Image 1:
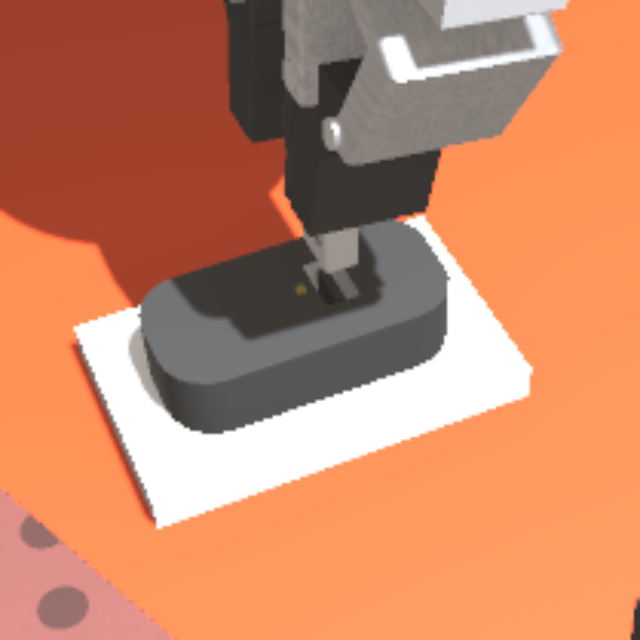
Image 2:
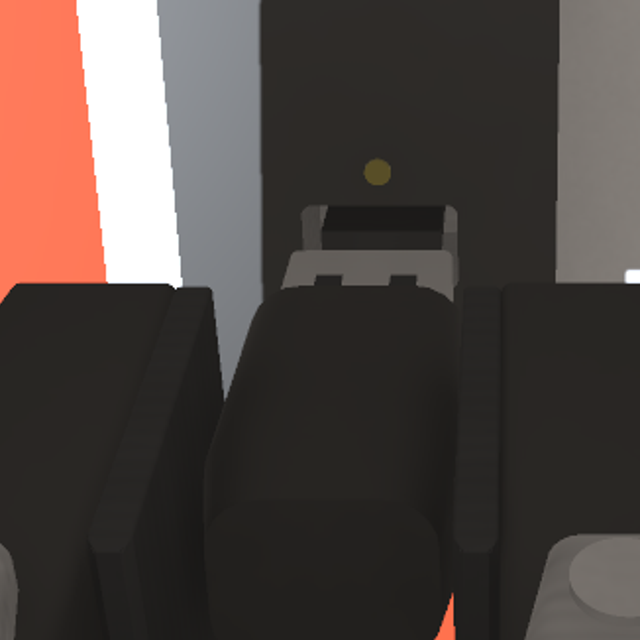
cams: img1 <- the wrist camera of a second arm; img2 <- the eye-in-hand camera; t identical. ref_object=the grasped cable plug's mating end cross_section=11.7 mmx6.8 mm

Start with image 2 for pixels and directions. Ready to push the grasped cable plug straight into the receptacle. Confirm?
Yes. It's lined up and straight, so guide it straight in.
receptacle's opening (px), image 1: x=331, y=280
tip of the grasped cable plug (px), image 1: x=330, y=249
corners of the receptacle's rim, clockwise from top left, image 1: x=302, y=266, x=335, y=255, x=360, y=295, x=326, y=306
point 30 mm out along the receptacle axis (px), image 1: x=326, y=152
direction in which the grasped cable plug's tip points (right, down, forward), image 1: [0.01, 0.58, 0.82]
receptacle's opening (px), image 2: x=380, y=247
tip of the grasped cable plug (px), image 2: x=373, y=291
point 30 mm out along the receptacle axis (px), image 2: x=344, y=452
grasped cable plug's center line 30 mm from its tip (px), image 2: x=333, y=528
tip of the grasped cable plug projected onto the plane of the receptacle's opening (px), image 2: x=380, y=249
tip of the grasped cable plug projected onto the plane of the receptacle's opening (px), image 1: x=331, y=280
